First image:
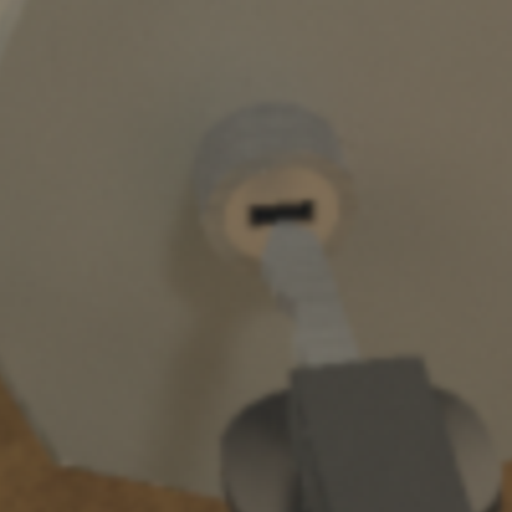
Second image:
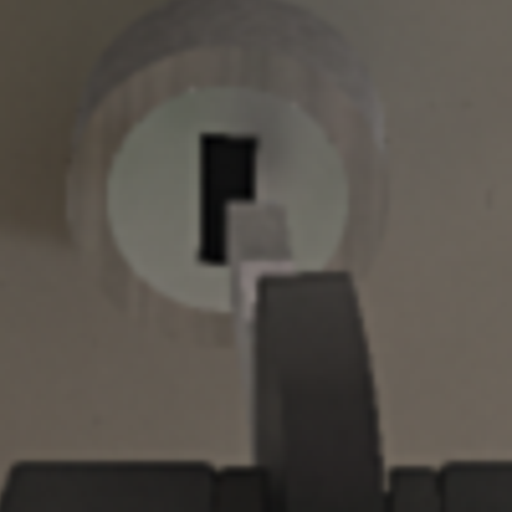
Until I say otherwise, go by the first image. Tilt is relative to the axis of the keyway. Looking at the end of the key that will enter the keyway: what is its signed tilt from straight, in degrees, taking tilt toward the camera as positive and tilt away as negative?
-3.7°

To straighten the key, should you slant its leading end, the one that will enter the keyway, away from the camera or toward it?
toward

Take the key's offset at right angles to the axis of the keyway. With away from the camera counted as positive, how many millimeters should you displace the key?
1.6 mm

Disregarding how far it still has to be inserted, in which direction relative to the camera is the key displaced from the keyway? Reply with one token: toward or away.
toward

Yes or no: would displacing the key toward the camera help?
No

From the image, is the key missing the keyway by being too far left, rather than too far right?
Yes

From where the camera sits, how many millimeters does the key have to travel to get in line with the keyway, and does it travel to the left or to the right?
0.7 mm, to the right

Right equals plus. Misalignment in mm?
-0.7 mm
